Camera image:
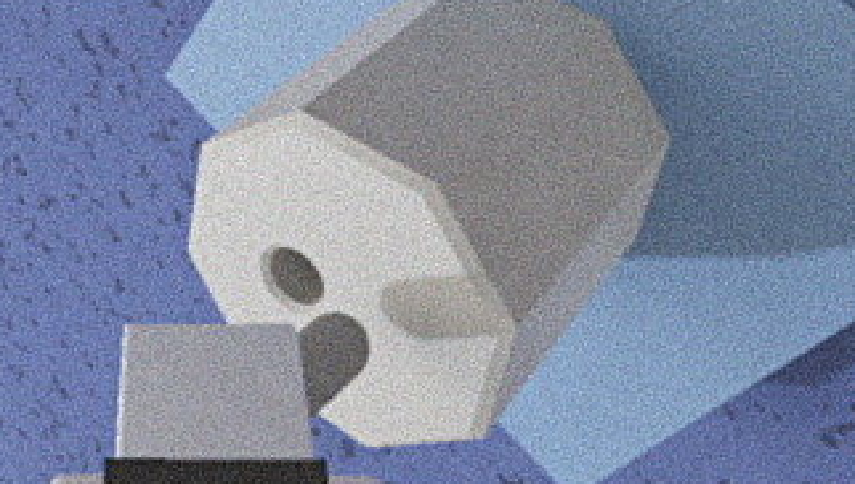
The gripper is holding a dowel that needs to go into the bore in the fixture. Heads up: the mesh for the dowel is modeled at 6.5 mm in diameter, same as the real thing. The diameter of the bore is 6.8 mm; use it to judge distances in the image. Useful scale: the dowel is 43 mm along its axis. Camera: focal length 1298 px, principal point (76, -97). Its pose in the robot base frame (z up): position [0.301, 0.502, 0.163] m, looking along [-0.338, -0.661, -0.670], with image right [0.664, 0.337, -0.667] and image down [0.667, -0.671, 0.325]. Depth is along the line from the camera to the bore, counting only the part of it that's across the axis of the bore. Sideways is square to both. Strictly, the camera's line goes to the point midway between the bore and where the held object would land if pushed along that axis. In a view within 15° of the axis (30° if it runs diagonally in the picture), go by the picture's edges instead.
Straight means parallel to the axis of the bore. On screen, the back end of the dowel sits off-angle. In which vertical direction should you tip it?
Down
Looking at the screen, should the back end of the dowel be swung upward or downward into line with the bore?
downward
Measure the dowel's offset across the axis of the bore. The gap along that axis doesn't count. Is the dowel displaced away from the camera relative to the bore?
No
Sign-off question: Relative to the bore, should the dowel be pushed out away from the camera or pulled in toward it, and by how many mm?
Out away from the camera, 5.7 mm
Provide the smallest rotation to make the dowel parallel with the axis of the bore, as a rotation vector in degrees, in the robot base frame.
[1, 3, 0]
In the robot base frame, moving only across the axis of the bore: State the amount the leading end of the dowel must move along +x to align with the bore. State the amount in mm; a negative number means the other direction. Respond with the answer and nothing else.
-7.6
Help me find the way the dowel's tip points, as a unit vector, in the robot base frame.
[0.06, -0.02, -1.00]
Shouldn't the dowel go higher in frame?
Yes
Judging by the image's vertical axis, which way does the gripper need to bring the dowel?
Up
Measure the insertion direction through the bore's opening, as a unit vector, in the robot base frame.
[0.00, 0.00, -1.00]
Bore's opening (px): (292, 279)
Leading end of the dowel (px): (354, 330)
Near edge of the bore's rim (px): (307, 264)
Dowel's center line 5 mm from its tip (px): (325, 356)
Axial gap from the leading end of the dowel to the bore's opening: 3.5 mm
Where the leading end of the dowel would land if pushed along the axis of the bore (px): (372, 311)
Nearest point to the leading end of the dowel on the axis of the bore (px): (273, 297)
